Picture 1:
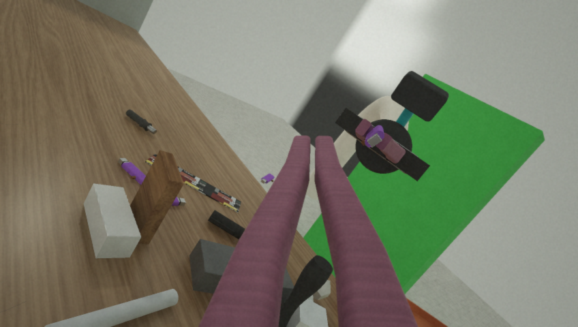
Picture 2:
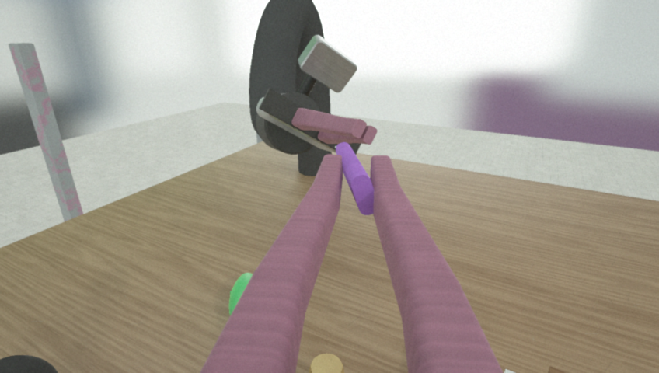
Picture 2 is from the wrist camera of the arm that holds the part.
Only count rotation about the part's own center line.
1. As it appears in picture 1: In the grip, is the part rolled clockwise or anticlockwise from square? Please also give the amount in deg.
18° clockwise
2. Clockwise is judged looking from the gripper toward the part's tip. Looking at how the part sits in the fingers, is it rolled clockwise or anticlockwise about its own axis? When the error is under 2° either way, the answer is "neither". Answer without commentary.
Anticlockwise
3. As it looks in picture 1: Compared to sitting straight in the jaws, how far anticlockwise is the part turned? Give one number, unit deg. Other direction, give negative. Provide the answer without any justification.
-18
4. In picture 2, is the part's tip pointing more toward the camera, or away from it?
Away
